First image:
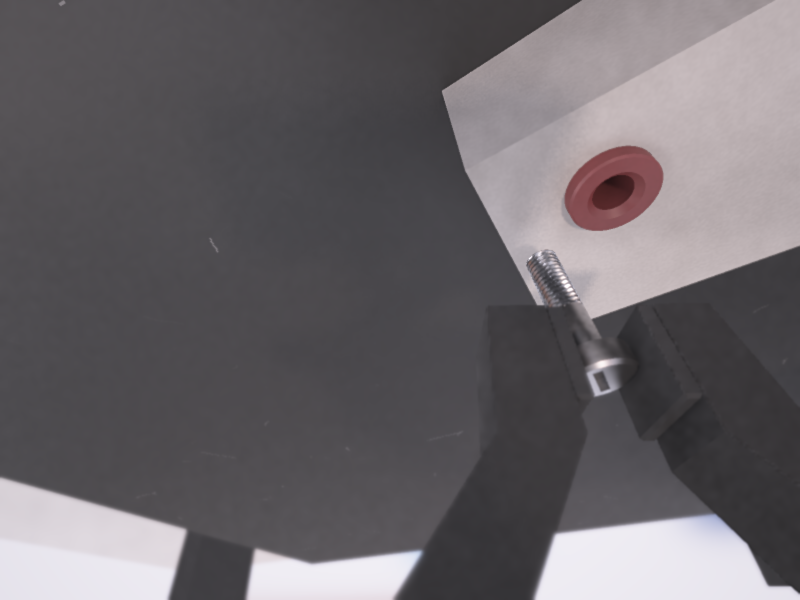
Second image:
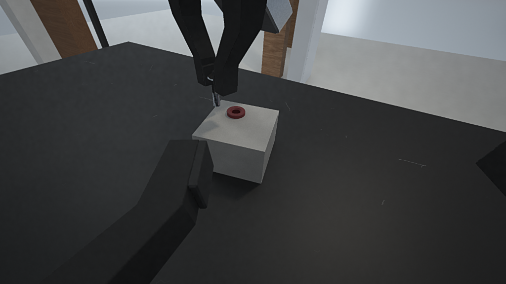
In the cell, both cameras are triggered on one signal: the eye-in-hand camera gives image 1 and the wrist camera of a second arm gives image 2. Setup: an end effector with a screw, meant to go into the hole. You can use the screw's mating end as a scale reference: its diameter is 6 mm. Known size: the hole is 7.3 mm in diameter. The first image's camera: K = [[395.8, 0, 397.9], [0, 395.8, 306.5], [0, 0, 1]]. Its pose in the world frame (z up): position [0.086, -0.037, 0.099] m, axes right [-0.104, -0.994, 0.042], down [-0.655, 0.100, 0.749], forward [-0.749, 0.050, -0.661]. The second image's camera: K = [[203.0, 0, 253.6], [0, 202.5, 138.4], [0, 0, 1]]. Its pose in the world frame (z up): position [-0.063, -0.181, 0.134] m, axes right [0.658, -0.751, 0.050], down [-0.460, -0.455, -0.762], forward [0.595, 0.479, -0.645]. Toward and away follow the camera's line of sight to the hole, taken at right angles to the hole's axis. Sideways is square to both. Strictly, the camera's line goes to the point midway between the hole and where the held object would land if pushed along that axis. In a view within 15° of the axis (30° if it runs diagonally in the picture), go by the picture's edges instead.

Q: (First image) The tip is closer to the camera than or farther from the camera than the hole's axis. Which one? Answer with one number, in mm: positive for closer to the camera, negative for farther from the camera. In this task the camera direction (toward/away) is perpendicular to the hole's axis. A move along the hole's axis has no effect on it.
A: -1.7
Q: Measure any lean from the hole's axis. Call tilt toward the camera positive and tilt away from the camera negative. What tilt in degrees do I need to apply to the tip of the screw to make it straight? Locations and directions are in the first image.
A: -5°
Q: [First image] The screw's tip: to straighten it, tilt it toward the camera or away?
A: Away, by 5°.
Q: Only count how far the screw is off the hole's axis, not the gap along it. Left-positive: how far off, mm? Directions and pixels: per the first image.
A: 16.2 mm
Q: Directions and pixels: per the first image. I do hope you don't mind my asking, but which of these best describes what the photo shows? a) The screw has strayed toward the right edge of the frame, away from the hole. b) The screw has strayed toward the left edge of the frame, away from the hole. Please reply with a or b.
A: b
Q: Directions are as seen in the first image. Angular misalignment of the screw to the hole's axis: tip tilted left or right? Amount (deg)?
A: 2° left
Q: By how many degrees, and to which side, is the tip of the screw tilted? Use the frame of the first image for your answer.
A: 2° to the left
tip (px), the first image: [540, 260]
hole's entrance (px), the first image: [615, 196]
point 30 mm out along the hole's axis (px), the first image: [709, 327]
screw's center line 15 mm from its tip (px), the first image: [571, 321]
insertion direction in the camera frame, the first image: [-0.04, -0.75, 0.66]
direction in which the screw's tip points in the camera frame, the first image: [-0.12, -0.77, 0.63]
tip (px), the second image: [216, 105]
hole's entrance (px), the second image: [236, 110]
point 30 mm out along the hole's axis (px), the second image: [235, 77]
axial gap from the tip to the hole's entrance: 3.9 mm
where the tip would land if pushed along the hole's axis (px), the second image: [217, 109]
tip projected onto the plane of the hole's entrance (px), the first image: [535, 247]
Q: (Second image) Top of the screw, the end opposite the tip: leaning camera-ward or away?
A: Camera-ward
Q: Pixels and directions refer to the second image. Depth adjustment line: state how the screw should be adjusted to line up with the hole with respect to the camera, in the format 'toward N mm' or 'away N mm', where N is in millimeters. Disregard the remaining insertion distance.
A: toward 3.0 mm
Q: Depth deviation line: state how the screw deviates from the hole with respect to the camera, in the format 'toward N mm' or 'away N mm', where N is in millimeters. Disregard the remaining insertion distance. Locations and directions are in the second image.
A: away 3.0 mm
